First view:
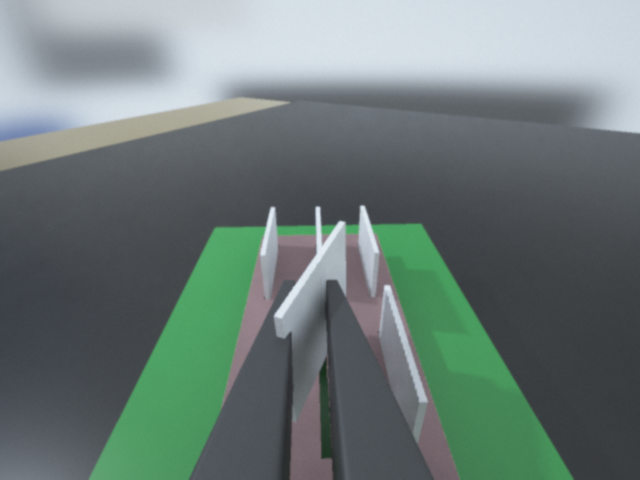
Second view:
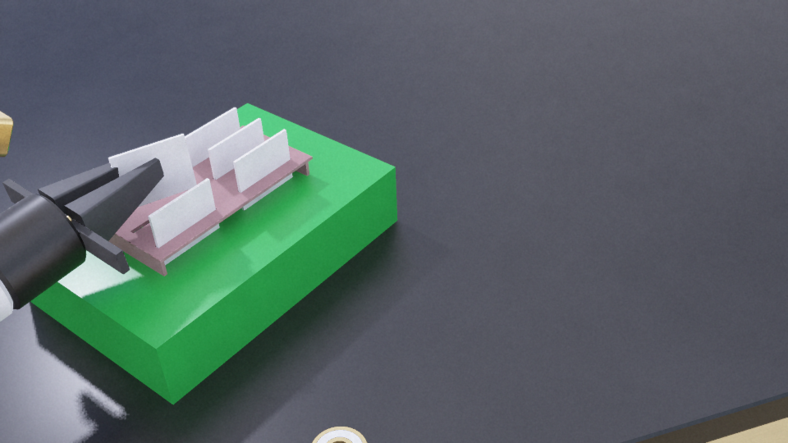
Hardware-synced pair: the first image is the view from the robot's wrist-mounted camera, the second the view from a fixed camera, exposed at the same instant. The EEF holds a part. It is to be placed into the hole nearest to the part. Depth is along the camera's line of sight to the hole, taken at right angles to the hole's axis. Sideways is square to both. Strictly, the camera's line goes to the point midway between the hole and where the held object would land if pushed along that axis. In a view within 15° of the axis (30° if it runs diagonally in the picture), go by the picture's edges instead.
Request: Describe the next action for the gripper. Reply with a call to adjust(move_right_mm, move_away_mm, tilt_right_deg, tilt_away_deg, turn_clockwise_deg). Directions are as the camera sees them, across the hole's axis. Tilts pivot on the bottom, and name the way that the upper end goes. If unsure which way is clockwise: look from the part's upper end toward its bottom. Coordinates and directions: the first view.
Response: adjust(0.5, -3.4, 2, 0, -22)

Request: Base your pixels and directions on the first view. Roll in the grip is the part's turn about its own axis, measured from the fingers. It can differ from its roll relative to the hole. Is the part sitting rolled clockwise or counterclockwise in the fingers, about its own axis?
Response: clockwise
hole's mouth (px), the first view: (323, 384)
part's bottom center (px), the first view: (322, 357)
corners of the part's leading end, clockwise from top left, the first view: (341, 310), (346, 312), (296, 422), (289, 420)
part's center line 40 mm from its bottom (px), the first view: (317, 274)
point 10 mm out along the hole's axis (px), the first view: (323, 367)
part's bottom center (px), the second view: (161, 198)
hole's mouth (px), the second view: (161, 213)
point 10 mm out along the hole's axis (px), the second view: (158, 202)
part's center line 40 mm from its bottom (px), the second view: (148, 153)
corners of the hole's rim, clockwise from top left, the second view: (130, 231), (188, 193), (191, 195), (133, 233)
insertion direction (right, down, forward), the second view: [0.03, 0.77, 0.63]
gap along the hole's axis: 11.7 mm
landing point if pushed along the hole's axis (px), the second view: (164, 210)
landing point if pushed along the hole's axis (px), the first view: (322, 377)

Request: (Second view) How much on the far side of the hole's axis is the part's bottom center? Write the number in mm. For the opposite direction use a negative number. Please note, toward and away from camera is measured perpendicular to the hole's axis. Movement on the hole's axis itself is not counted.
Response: 2.1
